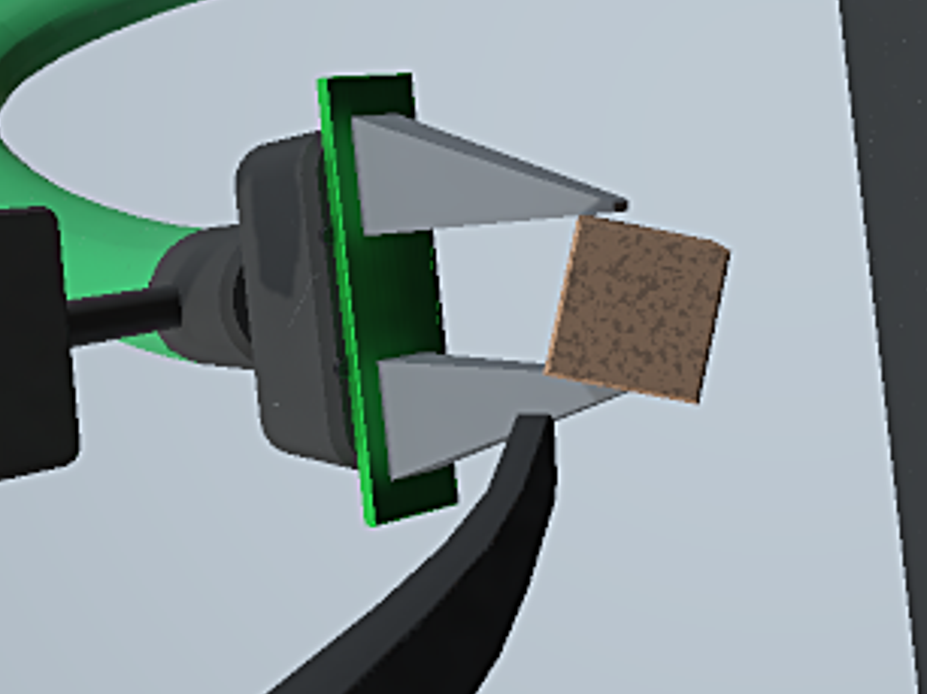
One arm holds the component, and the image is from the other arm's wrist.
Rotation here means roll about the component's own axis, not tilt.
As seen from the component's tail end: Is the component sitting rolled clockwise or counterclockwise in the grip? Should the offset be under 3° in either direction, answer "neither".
Counterclockwise

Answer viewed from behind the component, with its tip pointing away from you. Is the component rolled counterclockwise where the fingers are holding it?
Yes
